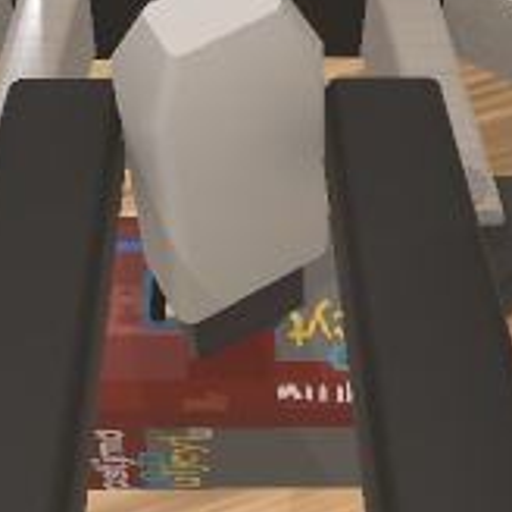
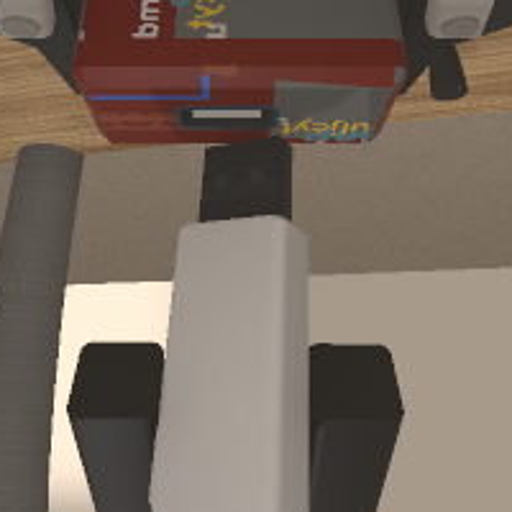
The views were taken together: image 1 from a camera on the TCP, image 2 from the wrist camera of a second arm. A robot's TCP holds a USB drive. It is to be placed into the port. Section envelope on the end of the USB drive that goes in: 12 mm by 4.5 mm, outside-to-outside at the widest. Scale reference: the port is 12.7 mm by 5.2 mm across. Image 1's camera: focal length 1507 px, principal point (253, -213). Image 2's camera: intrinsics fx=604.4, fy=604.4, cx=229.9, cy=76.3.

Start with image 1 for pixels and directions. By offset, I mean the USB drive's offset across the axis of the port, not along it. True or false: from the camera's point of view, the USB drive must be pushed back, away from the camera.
True
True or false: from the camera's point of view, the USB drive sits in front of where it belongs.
True
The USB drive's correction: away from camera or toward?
Away from the camera.
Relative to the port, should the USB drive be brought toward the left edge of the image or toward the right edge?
It should be brought toward the left edge.
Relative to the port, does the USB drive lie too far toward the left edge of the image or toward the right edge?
It lies too far toward the right edge.
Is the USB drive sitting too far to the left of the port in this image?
No
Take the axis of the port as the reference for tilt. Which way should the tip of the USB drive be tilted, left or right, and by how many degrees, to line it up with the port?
Left, 3.3 degrees
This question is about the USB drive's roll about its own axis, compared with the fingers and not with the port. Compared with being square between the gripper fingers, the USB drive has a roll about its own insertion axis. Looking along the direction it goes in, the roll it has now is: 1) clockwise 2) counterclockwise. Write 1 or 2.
2
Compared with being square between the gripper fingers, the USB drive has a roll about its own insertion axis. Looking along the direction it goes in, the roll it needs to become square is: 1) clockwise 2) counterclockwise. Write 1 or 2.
1
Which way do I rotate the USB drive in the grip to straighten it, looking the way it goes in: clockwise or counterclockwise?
clockwise
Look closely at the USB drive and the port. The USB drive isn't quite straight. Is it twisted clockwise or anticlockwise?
anticlockwise
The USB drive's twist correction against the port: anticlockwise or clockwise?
The twist correction is clockwise.
